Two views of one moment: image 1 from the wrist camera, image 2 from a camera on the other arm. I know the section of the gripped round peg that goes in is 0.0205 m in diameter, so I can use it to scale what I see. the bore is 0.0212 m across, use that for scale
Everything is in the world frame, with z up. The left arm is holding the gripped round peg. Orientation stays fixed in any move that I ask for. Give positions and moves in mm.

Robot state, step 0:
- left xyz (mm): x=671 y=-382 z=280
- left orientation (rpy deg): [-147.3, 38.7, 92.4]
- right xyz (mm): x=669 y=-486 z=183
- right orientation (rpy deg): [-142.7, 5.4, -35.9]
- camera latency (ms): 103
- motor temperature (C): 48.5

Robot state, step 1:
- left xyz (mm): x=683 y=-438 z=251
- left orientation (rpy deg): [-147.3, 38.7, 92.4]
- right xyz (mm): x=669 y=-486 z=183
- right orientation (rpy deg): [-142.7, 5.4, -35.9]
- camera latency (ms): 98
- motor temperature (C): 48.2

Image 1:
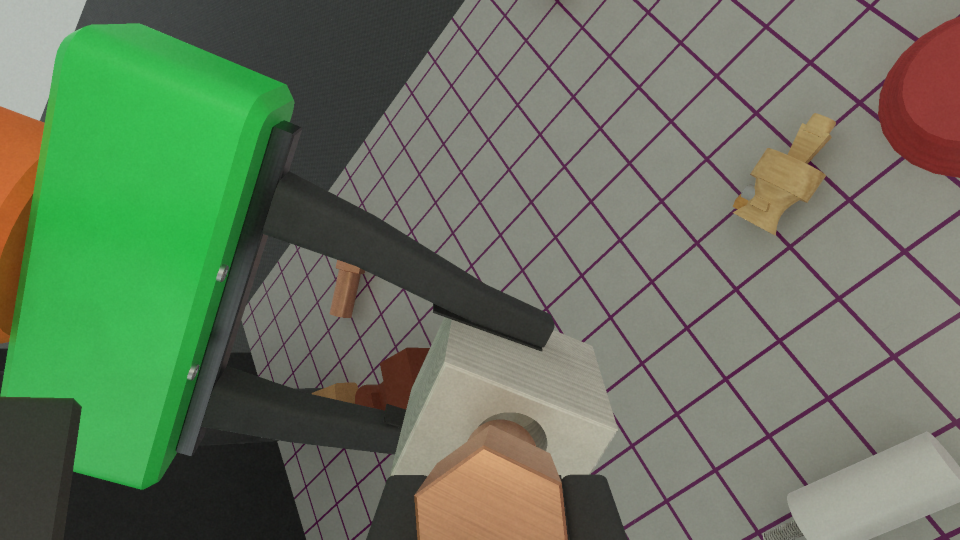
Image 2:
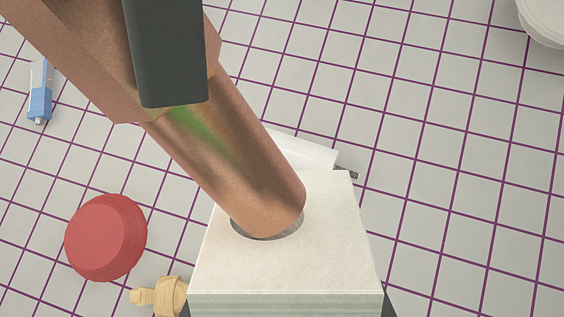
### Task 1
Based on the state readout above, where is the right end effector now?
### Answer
x=669 y=-486 z=183
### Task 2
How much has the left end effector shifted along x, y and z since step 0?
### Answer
x=12 y=-56 z=-29
